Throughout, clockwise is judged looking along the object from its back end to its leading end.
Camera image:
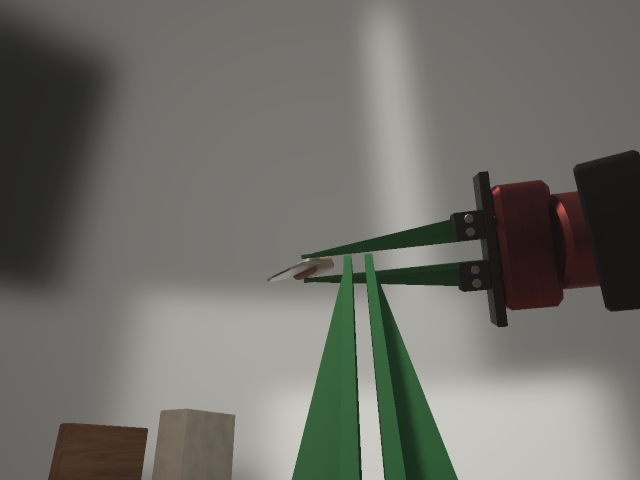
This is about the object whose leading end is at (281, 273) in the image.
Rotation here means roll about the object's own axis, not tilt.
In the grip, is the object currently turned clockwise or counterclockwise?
Clockwise
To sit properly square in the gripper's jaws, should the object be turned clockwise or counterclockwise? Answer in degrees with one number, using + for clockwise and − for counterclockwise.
-19
